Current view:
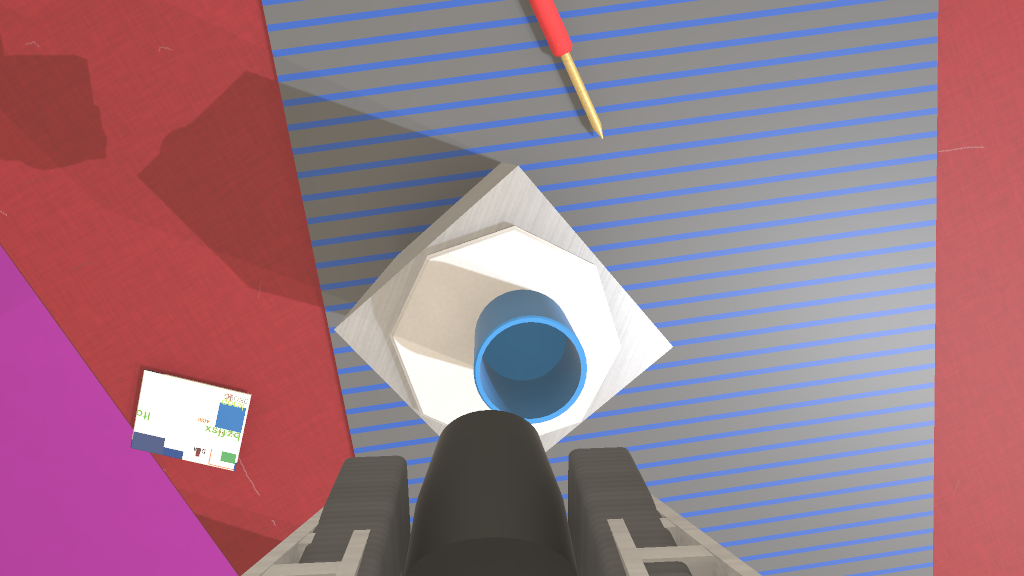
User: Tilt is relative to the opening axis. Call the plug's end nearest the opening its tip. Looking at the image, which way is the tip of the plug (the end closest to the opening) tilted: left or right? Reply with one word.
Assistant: right
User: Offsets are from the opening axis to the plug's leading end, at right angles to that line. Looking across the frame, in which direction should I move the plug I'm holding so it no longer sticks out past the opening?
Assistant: To the right.
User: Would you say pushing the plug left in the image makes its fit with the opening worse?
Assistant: Yes
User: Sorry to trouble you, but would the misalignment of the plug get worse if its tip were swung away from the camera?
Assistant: No
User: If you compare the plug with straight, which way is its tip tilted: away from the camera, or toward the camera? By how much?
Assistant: Toward the camera, 22 degrees
